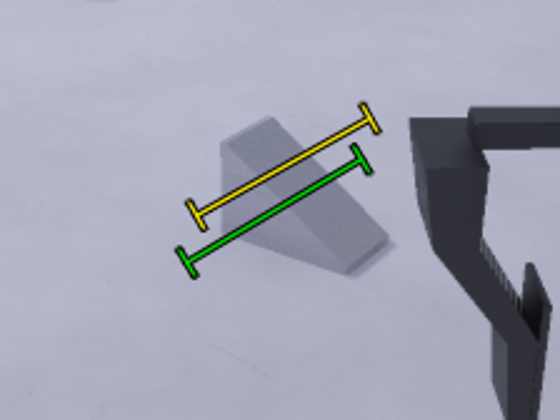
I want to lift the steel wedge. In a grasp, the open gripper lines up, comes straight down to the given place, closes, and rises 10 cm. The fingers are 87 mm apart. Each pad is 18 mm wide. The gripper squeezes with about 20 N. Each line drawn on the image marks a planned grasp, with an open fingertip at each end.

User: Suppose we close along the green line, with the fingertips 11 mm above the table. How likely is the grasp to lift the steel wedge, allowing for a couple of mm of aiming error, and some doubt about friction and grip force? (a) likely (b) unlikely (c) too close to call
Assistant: a
